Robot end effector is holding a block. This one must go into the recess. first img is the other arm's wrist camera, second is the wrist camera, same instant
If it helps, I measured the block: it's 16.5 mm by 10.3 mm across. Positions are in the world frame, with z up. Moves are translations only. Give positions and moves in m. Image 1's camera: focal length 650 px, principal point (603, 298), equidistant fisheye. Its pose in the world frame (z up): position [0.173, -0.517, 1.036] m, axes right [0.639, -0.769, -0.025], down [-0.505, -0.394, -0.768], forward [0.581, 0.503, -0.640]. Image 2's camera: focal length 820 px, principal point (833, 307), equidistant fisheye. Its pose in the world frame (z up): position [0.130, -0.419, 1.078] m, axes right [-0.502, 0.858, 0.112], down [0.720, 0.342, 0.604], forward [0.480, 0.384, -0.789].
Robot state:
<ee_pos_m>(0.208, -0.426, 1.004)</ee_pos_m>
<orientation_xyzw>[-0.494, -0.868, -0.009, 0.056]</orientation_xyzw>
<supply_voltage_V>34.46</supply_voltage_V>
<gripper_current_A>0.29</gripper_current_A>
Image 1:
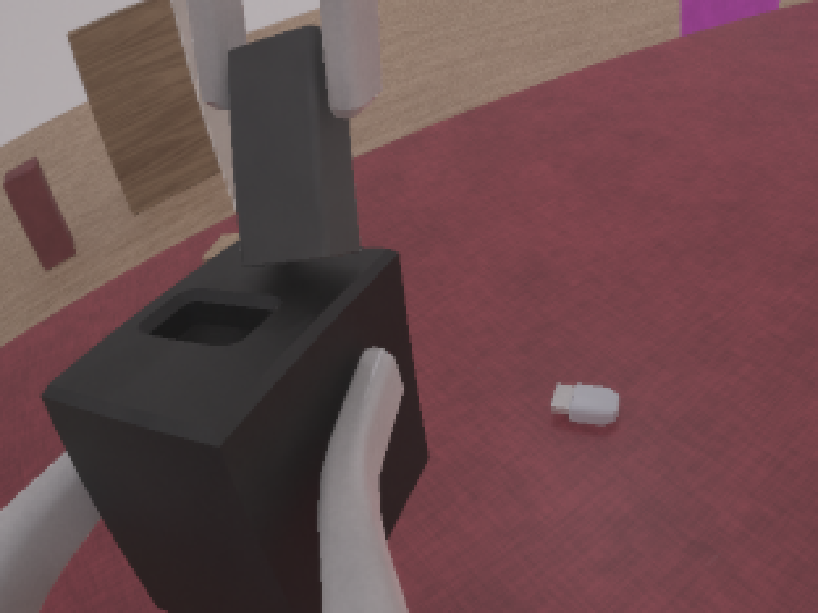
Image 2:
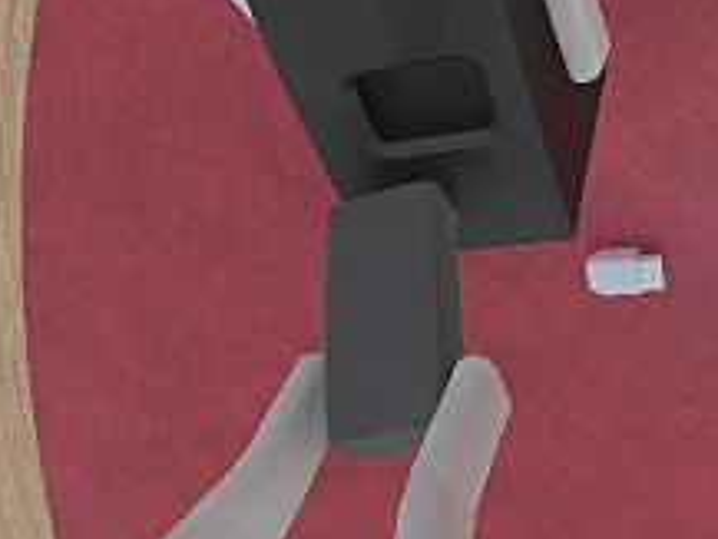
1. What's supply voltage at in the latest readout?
34.46 V
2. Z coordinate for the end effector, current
1.004
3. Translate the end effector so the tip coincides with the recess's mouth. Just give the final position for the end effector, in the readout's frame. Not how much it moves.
(0.192, -0.426, 1.004)
